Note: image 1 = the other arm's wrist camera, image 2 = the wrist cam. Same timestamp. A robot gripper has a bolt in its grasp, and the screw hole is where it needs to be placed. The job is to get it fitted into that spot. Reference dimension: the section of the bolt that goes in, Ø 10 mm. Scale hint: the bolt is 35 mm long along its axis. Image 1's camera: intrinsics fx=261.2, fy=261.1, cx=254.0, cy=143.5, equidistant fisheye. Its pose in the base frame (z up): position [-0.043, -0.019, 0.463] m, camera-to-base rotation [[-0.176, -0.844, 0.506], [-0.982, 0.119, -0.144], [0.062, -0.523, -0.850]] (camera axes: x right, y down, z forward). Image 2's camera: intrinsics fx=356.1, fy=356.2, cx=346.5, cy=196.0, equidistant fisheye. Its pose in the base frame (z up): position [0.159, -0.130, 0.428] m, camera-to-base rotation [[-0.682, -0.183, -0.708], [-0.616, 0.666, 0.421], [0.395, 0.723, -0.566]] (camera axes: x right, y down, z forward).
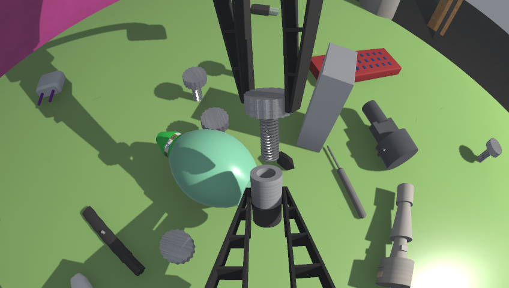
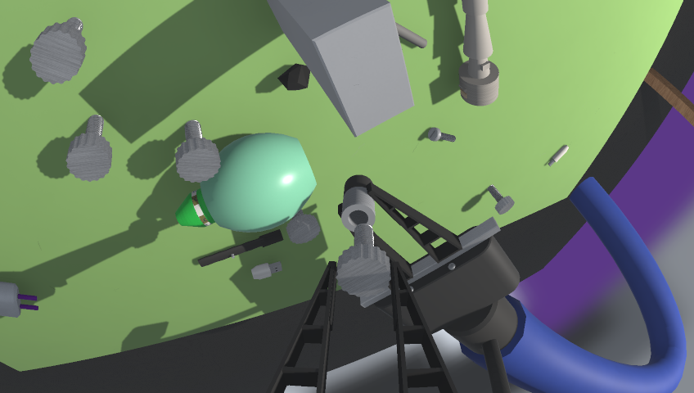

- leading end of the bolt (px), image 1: (270, 157)
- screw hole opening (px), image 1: (266, 172)
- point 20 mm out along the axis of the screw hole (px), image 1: (265, 140)
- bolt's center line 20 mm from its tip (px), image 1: (269, 122)
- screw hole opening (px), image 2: (358, 218)
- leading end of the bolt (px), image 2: (363, 230)
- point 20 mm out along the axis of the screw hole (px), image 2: (357, 241)
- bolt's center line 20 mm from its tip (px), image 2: (363, 255)
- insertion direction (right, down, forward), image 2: [0.04, -0.51, 0.86]
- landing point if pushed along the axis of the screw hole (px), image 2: (363, 218)
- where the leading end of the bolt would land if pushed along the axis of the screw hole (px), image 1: (270, 174)

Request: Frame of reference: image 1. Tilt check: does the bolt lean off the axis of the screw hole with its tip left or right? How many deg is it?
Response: 0.1° right
